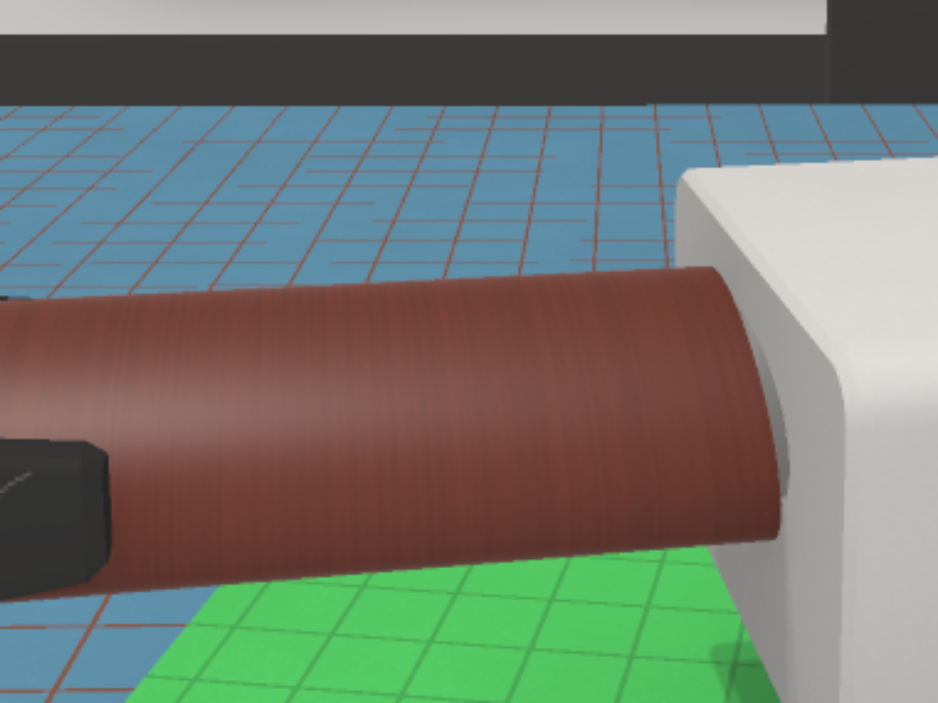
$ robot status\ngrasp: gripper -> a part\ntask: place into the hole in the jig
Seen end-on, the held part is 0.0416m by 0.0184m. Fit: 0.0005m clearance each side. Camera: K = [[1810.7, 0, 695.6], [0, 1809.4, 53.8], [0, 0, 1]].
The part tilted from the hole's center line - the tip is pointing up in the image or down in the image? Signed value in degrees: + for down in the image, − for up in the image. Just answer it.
0
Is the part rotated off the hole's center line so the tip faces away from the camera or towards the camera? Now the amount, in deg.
0 deg
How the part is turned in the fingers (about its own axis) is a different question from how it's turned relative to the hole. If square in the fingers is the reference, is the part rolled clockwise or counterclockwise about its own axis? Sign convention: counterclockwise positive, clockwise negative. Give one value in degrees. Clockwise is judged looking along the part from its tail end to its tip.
-21
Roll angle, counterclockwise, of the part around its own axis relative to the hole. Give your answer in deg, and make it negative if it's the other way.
-18
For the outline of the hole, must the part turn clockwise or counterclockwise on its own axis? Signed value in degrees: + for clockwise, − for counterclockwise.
-18
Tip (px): [737, 394]
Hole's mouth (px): [740, 394]
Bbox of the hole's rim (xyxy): [700, 291, 788, 509]
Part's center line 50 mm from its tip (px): [276, 423]
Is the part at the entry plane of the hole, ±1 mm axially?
Yes
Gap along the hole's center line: 0.3 mm
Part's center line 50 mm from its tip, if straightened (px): [276, 427]
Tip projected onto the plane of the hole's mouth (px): [739, 393]
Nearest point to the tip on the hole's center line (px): [737, 394]
